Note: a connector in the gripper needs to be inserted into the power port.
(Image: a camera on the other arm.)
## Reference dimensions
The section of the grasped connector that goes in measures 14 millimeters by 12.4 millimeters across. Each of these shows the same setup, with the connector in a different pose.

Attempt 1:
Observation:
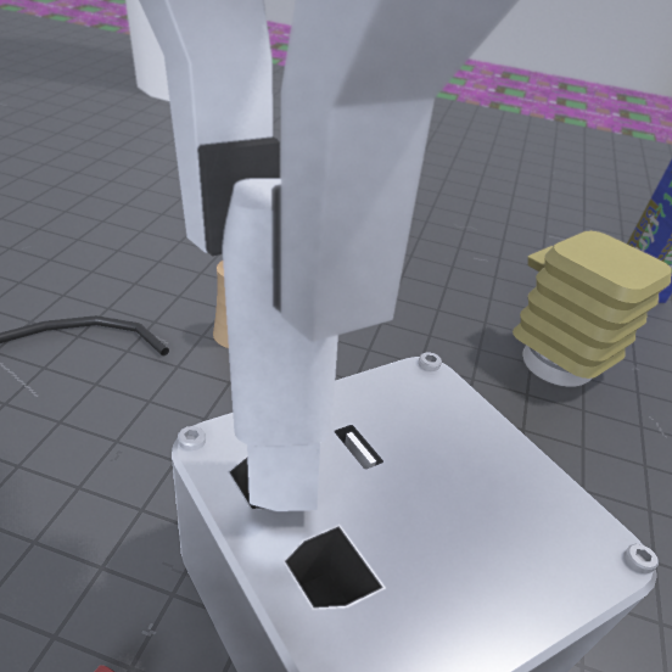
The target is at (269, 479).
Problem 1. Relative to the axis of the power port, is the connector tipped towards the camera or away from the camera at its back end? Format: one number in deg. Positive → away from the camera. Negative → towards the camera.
7
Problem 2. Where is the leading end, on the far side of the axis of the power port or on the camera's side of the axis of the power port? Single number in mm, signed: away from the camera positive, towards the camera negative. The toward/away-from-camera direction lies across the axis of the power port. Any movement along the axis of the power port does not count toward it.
-3.8
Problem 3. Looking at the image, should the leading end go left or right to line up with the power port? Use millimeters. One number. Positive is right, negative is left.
-2.6
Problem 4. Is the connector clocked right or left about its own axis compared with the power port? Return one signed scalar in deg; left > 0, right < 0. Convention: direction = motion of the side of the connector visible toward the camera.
27
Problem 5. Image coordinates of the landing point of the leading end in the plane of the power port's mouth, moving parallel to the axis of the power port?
(281, 495)
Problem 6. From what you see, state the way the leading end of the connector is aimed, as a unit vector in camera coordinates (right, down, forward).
[-0.02, 0.78, 0.63]

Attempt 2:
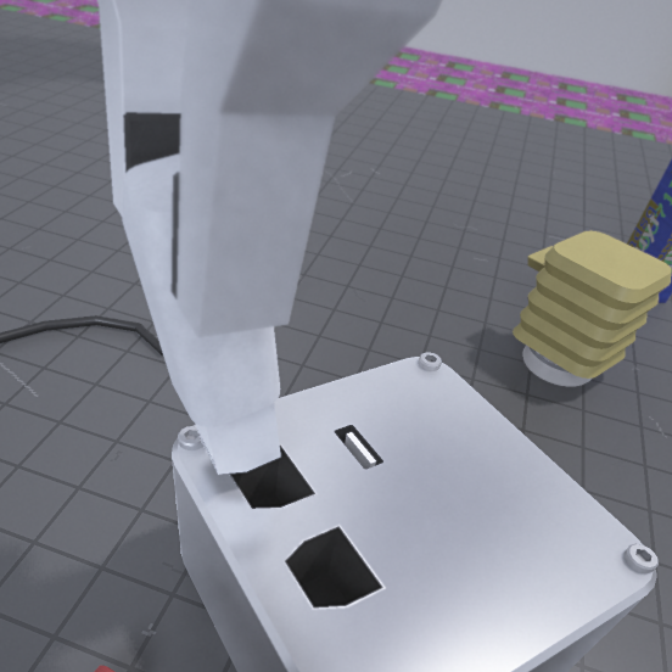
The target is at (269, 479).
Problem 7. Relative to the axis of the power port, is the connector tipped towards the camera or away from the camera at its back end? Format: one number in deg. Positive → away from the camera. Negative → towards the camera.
-4
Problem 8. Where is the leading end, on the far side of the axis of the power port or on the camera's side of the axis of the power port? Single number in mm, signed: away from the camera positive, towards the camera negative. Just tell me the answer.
4.4
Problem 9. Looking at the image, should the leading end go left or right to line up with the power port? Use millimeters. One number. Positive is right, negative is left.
6.7
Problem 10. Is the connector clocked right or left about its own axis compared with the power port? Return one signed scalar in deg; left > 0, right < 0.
3
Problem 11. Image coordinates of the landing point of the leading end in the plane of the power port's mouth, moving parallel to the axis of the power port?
(237, 461)
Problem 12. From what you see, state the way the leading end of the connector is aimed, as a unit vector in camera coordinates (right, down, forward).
[0.05, 0.63, 0.77]

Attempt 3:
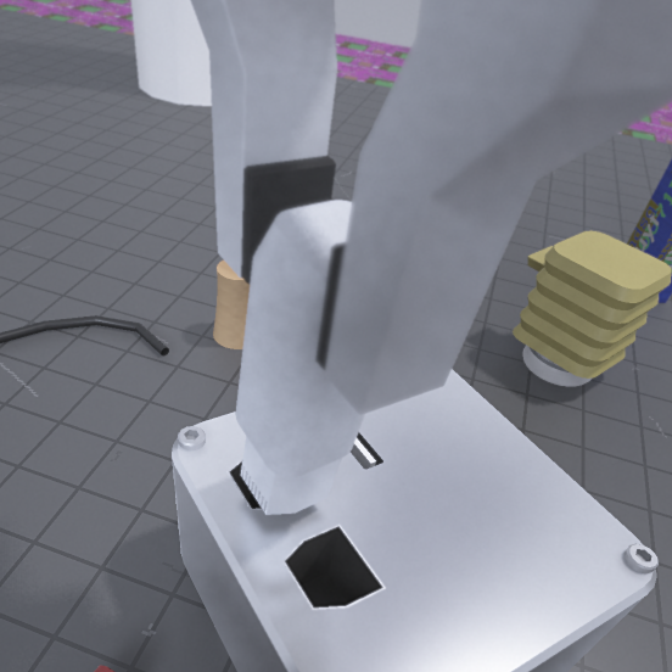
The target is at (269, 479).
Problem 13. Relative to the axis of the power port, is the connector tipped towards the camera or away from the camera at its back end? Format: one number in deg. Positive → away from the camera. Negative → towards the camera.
-6
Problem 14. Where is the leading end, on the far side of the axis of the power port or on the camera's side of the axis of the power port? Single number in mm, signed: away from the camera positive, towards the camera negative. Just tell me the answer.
-3.9
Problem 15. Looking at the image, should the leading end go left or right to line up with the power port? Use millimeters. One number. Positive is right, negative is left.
-2.3
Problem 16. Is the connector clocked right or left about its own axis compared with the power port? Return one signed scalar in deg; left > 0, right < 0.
-3
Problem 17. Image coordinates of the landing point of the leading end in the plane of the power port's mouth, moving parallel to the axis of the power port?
(279, 495)
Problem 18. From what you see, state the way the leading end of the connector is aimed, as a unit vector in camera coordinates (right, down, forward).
[-0.15, 0.59, 0.79]

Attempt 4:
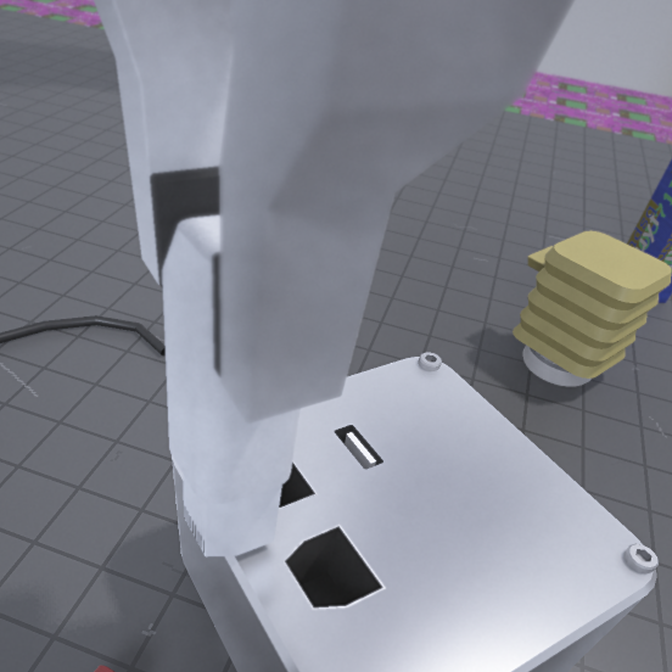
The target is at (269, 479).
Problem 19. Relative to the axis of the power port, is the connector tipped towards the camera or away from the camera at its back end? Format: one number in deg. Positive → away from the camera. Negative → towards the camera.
4
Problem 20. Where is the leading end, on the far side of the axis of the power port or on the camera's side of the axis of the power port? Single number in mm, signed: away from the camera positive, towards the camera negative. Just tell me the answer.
-13.2
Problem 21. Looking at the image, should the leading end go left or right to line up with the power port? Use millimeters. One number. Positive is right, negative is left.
7.9
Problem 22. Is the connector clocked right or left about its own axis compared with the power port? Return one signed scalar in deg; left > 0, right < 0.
0
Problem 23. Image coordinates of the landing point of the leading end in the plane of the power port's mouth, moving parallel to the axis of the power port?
(225, 531)
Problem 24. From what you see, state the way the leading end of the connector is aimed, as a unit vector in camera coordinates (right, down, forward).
[-0.12, 0.74, 0.67]

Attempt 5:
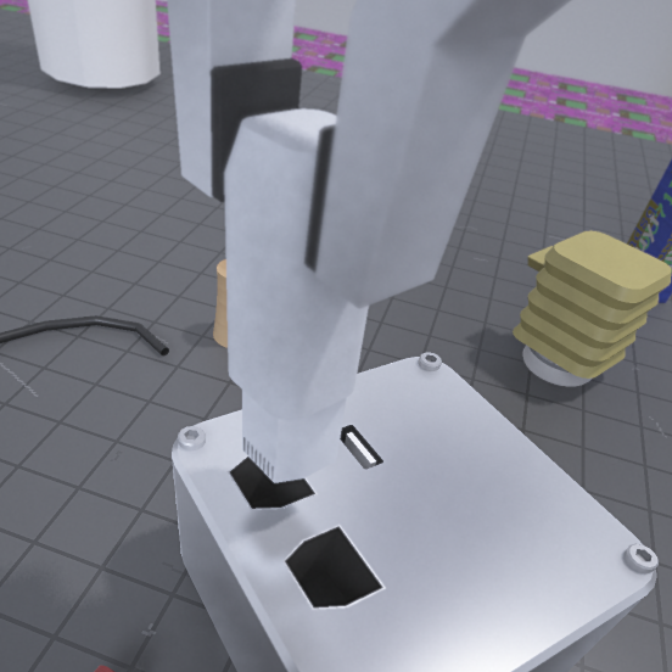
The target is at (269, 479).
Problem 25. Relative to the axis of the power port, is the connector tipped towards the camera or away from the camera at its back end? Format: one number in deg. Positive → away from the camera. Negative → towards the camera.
2
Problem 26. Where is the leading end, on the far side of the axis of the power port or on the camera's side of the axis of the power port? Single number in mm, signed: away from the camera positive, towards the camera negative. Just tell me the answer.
-3.7
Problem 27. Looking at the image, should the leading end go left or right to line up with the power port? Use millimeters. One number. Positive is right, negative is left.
-2.6
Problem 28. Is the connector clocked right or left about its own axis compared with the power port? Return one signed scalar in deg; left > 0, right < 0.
-9
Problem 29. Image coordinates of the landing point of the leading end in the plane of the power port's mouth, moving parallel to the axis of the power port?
(281, 494)
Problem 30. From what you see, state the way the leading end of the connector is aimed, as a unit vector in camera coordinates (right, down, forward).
[-0.07, 0.71, 0.70]

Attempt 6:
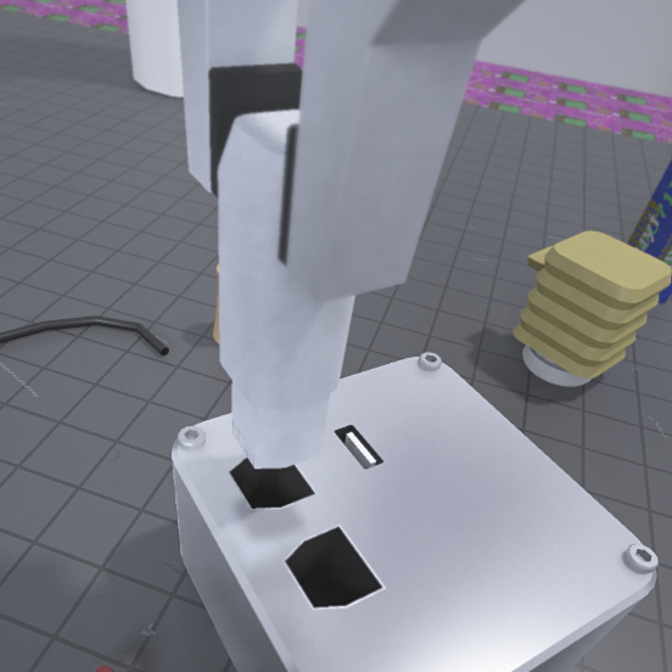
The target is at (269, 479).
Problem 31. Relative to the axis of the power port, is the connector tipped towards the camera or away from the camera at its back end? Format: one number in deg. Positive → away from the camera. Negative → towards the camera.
0
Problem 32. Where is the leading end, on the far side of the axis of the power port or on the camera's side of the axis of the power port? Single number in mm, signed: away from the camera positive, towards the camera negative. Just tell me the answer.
0.0
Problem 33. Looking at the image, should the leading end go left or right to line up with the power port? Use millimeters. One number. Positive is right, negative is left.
0.0
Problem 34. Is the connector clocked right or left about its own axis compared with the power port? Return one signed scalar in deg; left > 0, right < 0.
0
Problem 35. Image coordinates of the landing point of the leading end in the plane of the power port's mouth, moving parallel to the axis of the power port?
(269, 479)
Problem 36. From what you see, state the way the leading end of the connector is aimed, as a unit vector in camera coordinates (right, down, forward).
[-0.09, 0.69, 0.72]
